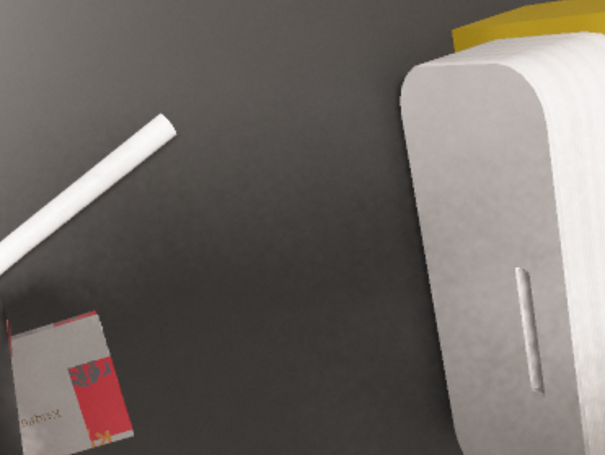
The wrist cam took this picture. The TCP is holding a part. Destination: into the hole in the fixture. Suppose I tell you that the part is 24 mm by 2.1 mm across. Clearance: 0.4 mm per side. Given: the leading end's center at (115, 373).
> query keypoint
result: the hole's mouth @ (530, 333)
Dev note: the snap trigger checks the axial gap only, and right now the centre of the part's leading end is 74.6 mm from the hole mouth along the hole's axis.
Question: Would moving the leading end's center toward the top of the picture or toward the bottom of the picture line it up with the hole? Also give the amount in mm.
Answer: Down, 13.7 mm
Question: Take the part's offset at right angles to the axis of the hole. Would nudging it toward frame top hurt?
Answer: Yes
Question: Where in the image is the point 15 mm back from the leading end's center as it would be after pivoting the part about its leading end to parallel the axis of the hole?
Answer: (34, 398)
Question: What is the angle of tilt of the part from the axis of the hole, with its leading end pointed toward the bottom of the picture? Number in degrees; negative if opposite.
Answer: 0
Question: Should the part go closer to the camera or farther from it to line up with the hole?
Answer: Farther
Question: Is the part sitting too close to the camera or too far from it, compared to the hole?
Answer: Too close
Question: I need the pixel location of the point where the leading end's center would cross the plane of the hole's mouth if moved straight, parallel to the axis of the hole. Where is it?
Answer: (547, 244)
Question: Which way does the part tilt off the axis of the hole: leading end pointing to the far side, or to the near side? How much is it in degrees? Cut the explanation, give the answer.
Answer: 0 degrees
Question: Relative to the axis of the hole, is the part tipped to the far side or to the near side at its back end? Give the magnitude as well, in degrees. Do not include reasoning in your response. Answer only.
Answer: 0 degrees
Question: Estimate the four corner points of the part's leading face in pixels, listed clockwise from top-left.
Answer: (96, 310), (97, 313), (134, 435), (132, 430)
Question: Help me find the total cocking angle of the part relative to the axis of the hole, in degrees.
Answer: 0 degrees
